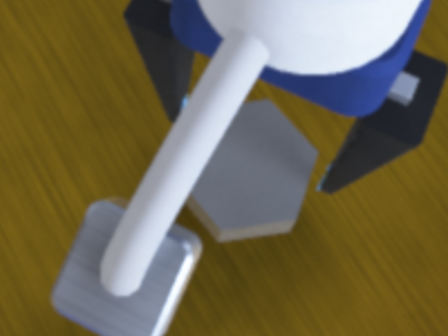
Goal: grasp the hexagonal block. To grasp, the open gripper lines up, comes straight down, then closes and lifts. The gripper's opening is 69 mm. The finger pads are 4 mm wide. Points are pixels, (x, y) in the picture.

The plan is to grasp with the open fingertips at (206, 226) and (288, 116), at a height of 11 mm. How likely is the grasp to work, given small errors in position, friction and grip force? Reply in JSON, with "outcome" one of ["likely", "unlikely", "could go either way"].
{"outcome": "could go either way"}
